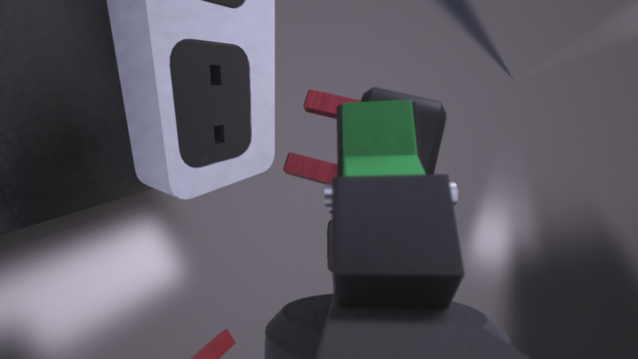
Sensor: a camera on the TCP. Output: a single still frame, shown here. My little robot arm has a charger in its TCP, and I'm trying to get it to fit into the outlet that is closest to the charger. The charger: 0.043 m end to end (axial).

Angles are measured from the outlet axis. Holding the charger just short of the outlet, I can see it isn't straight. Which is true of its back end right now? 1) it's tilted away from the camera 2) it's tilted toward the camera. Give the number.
1
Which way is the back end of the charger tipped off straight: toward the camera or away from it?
The back end is tipped away from the camera.
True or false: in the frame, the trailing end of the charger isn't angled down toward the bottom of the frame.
False
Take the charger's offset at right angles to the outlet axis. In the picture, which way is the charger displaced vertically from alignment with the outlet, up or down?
Down
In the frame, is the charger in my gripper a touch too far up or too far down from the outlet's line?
down
